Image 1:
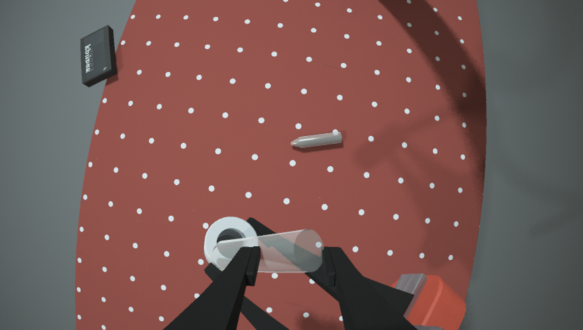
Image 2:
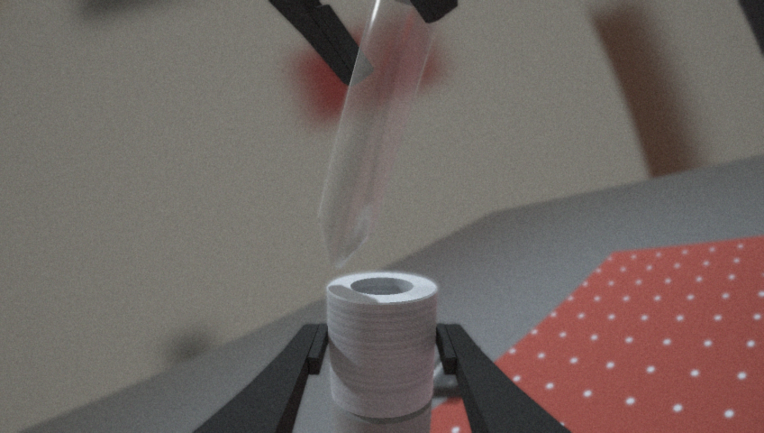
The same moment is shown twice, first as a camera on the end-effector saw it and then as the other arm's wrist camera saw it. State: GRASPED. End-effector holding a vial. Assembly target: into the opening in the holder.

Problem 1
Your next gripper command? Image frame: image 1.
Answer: Swing the vial's rear end 26° left, pivoting on its tip. Shift the vial 9 mm right and 7 mm up in the image. Then guide it straight in.
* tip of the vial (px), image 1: (212, 256)
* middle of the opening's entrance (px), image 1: (231, 243)
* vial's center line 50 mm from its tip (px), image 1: (287, 252)
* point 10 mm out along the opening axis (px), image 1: (234, 241)
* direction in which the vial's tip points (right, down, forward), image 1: [-0.68, 0.26, 0.69]
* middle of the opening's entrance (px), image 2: (382, 285)
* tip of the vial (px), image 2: (335, 263)
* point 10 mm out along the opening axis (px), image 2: (382, 242)
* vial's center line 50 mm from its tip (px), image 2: (394, 49)
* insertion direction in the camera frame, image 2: [0.00, 0.99, 0.10]
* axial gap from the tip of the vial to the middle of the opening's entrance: 4 mm
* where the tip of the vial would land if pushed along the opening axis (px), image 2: (336, 281)
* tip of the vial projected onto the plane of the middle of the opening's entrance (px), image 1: (212, 256)
